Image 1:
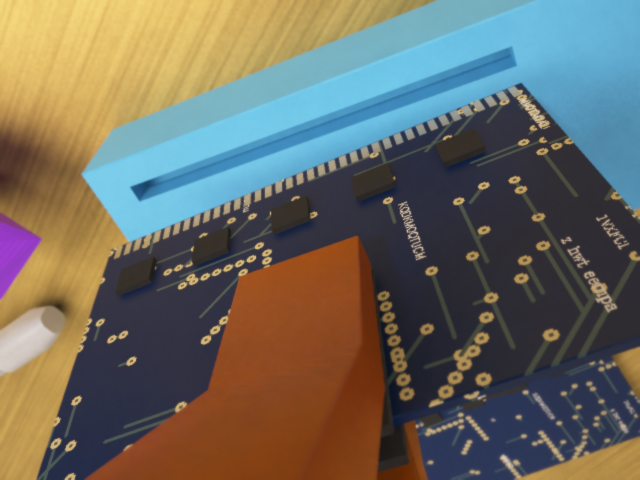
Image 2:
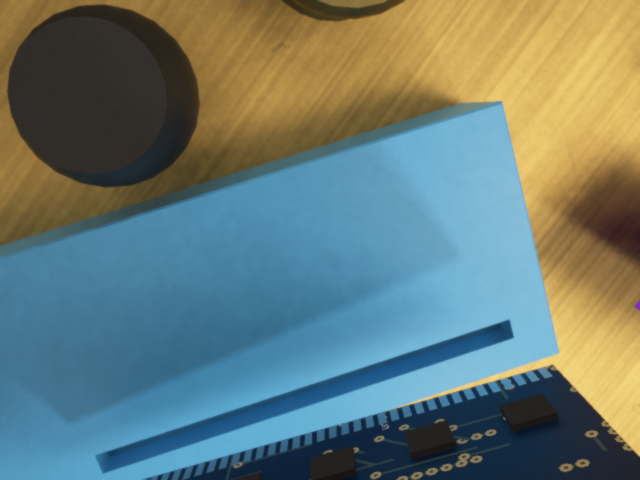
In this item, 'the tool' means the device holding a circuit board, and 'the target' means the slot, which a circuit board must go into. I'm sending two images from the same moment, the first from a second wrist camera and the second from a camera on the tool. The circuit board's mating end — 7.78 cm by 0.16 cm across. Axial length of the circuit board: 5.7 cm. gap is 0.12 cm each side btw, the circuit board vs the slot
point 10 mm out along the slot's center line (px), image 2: (314, 420)
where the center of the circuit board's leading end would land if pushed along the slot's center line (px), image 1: (310, 133)

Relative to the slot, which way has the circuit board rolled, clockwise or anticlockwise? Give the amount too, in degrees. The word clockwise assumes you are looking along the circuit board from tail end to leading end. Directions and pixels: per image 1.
0 degrees
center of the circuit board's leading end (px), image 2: (316, 434)
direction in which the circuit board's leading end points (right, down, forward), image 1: [-0.07, -0.57, 0.82]
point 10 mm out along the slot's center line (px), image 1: (306, 154)
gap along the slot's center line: 0.0160 m
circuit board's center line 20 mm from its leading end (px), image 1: (313, 239)

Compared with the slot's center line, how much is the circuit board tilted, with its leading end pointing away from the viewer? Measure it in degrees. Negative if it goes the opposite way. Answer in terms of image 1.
1
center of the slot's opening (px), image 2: (308, 395)
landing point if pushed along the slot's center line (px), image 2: (307, 392)
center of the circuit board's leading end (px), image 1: (306, 174)
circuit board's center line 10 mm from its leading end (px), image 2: (316, 468)
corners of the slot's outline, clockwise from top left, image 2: (94, 455), (509, 319), (514, 338), (102, 473)

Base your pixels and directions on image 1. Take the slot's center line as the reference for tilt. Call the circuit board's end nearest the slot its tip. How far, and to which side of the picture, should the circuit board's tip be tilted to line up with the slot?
7° to the right

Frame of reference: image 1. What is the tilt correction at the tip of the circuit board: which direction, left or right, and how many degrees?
Right, 7°
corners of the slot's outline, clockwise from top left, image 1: (129, 186), (512, 46), (517, 65), (139, 201)
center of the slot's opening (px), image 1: (309, 130)
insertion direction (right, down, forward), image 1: [0.04, -0.58, 0.82]

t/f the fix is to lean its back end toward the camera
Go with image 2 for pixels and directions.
false

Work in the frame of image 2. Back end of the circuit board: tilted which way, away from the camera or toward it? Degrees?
Toward the camera, 2°
